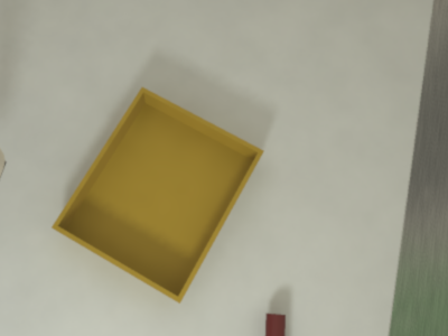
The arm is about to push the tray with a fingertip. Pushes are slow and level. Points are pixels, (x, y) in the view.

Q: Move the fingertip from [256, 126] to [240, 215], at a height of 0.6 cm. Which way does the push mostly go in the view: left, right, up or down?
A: down

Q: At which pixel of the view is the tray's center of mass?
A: [160, 193]

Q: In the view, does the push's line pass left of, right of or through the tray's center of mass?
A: Right of it

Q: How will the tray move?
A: It slides, and turns clockwise by about 30° (seen from above).
